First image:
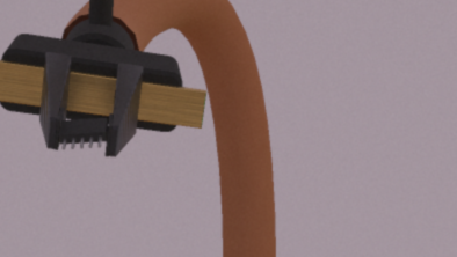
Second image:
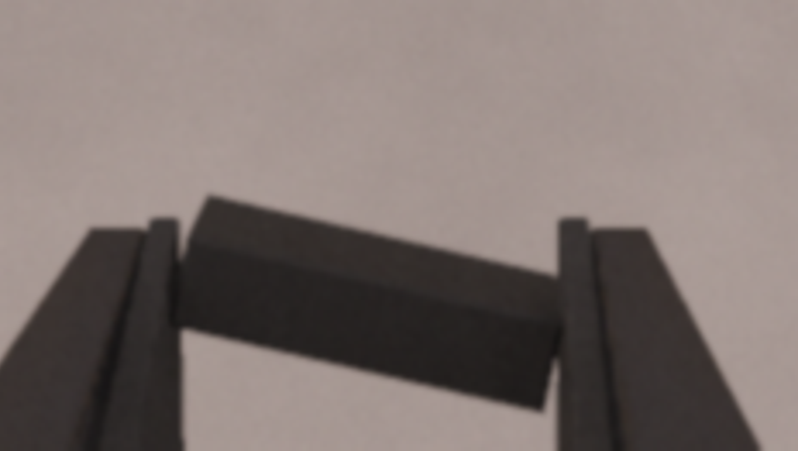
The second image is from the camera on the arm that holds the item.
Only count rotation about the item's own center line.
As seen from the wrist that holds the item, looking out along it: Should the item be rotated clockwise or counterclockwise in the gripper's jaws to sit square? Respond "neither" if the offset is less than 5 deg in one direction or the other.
Counterclockwise

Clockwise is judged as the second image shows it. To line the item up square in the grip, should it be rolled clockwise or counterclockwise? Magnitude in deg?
Counterclockwise, 12.9 deg

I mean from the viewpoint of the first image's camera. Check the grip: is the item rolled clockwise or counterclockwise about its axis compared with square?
Counterclockwise
